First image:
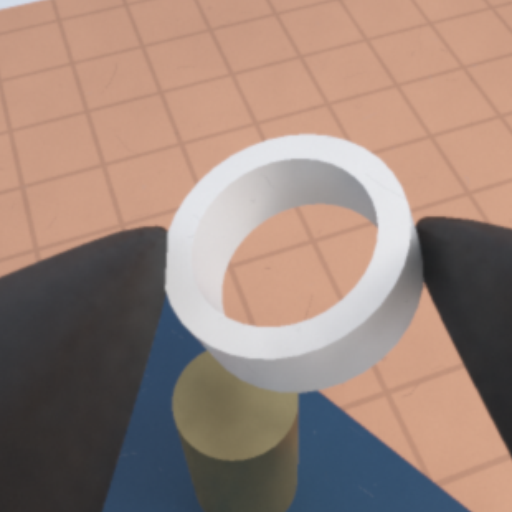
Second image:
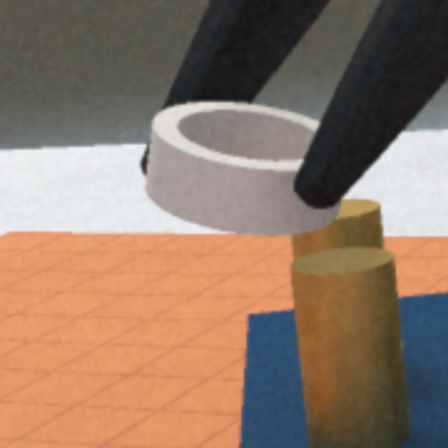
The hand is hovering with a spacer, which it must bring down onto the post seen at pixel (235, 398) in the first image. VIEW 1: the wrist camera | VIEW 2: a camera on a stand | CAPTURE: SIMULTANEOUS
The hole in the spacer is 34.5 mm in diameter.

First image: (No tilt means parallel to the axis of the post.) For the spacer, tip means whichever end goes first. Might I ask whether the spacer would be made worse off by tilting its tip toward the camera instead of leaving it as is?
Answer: No
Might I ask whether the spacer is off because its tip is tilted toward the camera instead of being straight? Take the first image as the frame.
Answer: No
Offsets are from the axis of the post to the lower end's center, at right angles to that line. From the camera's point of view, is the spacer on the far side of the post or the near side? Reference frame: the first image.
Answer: The far side
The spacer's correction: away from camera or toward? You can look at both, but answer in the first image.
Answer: Toward the camera.
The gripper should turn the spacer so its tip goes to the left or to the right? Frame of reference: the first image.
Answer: So the tip goes to the left.
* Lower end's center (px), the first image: (305, 279)
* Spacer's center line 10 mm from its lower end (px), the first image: (291, 254)
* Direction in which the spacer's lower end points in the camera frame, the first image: [0.29, 0.53, 0.80]
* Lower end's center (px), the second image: (242, 198)
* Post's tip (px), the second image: (342, 260)
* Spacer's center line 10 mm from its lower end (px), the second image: (248, 158)
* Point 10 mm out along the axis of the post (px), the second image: (337, 219)
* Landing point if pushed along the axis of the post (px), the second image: (251, 271)
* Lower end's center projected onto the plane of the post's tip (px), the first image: (304, 325)
